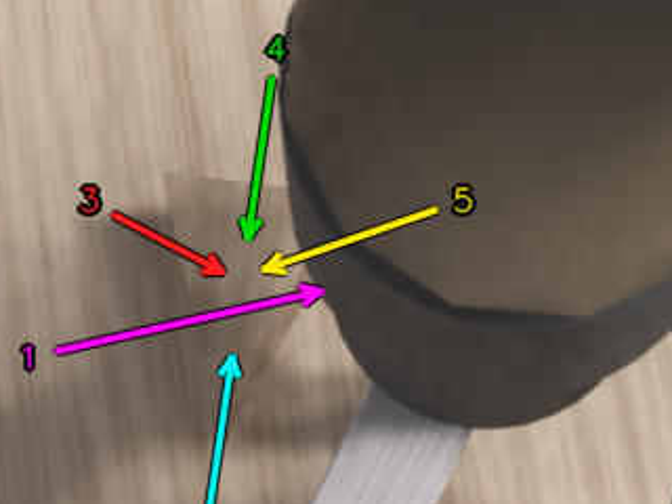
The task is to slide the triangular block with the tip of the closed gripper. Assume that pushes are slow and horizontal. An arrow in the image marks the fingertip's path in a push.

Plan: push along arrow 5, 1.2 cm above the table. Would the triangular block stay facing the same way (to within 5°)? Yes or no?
No
